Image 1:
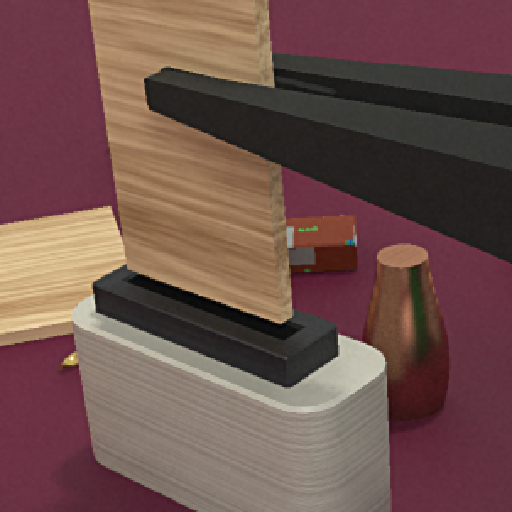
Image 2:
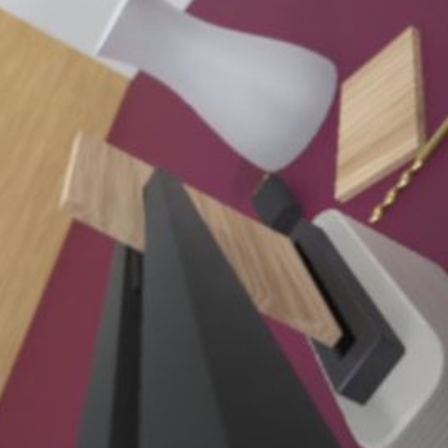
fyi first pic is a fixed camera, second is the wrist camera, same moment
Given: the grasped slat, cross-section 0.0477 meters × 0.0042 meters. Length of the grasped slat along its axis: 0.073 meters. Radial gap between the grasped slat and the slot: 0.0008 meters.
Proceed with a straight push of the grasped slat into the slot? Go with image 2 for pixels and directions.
Yes. It's lined up and straight, so push it straight in.
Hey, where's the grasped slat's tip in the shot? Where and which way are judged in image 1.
[207, 292]
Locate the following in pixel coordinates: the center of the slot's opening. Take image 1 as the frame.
[209, 302]
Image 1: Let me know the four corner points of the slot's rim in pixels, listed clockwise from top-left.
[124, 279], [142, 269], [301, 327], [283, 338]
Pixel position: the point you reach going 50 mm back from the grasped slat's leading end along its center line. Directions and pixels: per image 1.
[182, 80]
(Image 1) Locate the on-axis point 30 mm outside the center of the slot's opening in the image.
[196, 180]
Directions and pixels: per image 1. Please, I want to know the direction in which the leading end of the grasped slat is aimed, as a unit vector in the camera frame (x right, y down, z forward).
[0.09, 0.84, 0.53]
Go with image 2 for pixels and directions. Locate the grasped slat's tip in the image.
[308, 286]
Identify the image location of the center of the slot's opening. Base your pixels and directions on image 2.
[315, 291]
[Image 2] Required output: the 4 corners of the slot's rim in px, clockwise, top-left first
[296, 240], [354, 339], [340, 358], [286, 254]
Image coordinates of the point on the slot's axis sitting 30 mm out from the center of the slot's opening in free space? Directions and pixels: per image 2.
[222, 243]
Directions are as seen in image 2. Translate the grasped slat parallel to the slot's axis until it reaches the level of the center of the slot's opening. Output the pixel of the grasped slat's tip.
[315, 289]
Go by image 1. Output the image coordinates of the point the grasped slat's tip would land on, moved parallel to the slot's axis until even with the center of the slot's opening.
[208, 301]
